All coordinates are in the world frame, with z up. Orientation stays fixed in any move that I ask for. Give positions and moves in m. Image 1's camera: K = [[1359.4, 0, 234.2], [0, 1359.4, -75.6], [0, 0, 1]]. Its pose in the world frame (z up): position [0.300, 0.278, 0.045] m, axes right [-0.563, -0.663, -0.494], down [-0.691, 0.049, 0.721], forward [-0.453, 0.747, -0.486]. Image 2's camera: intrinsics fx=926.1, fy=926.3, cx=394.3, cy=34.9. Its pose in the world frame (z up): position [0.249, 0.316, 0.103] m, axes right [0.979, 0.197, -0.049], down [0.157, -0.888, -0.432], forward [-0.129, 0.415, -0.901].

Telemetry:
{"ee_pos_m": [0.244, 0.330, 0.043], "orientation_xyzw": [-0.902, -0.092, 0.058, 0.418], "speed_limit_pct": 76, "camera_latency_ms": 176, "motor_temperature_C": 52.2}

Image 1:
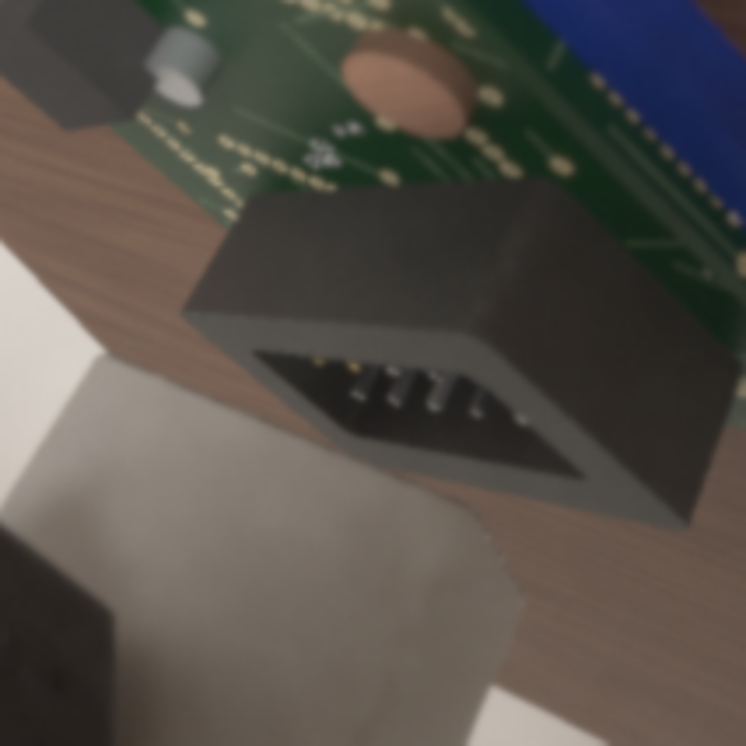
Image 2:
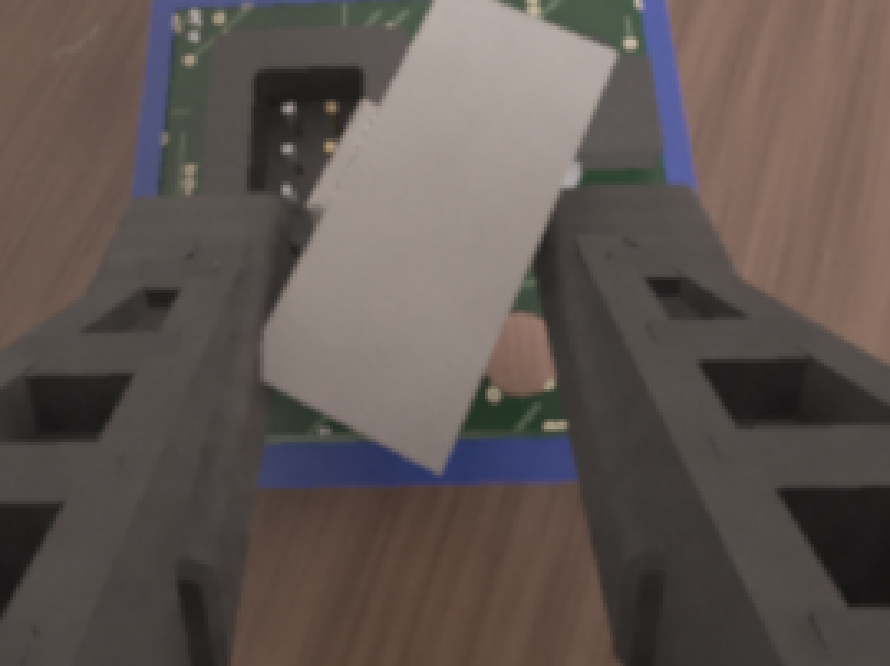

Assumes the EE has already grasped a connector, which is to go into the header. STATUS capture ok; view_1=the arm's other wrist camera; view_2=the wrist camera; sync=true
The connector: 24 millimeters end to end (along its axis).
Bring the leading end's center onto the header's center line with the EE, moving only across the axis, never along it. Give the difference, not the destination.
[-0.014, 0.008, 0.000]
